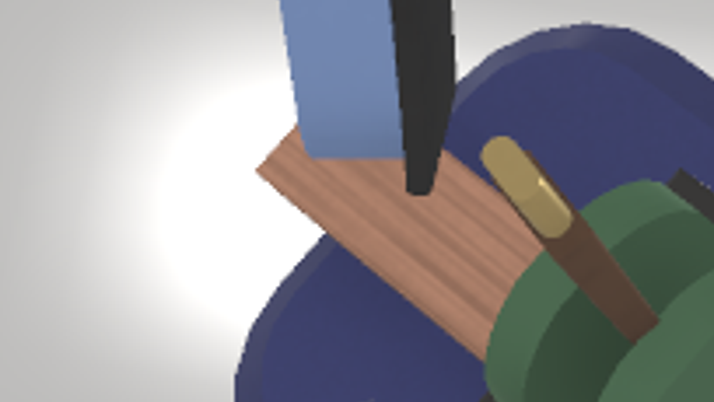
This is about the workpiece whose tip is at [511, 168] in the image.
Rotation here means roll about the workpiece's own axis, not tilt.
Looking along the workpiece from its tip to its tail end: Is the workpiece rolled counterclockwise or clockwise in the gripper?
Clockwise
